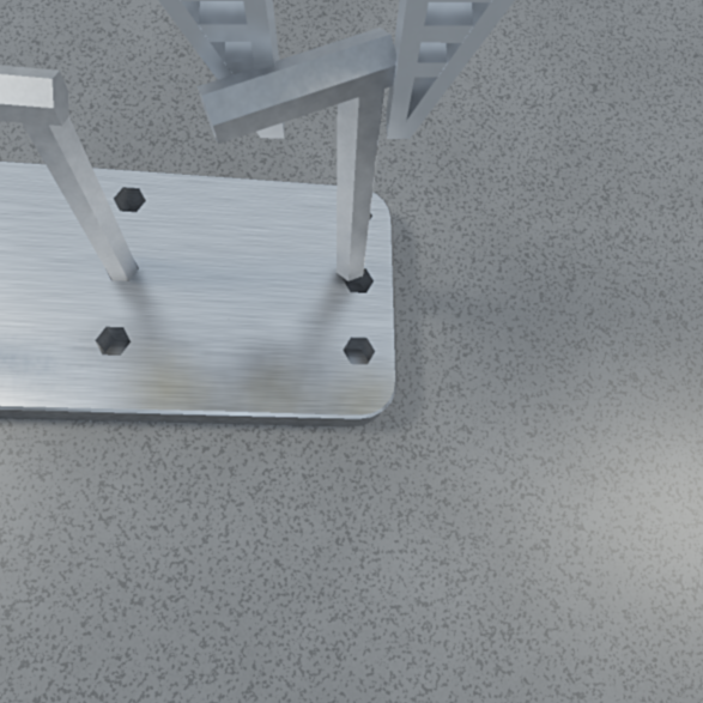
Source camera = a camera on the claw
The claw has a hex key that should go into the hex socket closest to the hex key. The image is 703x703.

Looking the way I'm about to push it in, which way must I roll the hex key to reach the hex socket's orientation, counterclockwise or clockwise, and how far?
Clockwise, 22°.
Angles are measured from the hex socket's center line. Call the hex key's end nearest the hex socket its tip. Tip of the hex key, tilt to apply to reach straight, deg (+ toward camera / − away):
3°
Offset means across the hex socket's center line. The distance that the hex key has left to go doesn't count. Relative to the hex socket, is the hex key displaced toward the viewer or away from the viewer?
Away from the viewer
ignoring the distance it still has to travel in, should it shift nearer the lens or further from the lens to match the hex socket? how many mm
nearer the lens, 1.8 mm
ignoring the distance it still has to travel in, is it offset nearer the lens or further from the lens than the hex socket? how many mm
further from the lens, 1.8 mm
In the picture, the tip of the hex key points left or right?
right
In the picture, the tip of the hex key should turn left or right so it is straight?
left
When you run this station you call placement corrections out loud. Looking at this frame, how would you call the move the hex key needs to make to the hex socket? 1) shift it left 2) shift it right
2
